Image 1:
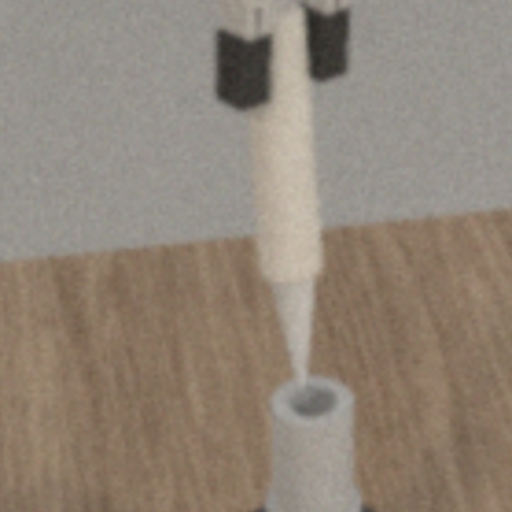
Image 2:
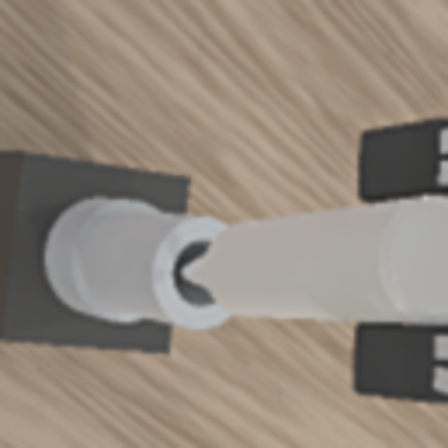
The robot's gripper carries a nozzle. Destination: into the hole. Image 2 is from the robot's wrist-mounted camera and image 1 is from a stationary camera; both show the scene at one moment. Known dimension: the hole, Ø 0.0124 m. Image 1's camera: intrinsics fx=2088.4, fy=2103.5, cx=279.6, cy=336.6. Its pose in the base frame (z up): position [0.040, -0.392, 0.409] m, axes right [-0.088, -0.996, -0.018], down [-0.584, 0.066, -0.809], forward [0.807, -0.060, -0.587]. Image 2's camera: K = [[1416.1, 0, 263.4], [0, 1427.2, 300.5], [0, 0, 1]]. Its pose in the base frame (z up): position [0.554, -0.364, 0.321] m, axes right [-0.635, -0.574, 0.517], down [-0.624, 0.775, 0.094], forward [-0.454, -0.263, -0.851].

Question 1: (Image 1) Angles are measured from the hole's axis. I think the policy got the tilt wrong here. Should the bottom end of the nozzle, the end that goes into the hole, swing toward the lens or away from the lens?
away

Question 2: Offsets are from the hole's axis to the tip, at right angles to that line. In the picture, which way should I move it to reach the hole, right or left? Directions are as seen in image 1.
right

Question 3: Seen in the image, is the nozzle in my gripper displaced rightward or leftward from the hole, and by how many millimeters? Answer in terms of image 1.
Leftward, 2.6 mm

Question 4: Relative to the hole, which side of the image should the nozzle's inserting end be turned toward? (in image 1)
Left

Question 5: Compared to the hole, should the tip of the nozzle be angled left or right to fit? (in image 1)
Left.

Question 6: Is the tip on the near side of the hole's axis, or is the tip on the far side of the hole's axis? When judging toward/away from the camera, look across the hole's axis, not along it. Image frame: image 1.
Far side

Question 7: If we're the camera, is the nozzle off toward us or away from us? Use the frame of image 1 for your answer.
away from us

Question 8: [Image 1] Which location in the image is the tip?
(301,387)

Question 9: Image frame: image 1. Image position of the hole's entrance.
(312,401)

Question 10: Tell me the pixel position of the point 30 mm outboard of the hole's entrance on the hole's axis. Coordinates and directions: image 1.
(311,301)

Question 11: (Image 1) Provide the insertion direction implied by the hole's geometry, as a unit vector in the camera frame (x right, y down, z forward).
[0.02, 0.81, 0.59]

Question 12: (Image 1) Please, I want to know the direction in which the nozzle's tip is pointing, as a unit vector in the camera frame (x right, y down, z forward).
[0.08, 0.90, 0.42]

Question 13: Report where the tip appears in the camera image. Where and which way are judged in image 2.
(188,272)

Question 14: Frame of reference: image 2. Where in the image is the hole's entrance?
(202,273)

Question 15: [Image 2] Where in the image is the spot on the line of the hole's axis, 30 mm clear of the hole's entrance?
(289,287)

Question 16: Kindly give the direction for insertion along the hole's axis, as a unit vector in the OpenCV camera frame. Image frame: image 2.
[-0.52, -0.09, 0.85]

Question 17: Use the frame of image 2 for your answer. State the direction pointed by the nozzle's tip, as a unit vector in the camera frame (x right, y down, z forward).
[-0.36, 0.00, 0.93]

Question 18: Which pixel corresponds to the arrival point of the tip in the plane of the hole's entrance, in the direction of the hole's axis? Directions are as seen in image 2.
(182,271)

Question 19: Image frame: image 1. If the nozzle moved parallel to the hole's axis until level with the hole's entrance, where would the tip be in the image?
(301,393)

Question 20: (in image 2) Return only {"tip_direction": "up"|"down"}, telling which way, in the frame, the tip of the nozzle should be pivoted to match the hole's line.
{"tip_direction": "up"}

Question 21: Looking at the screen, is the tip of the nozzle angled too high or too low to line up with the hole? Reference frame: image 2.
Too low
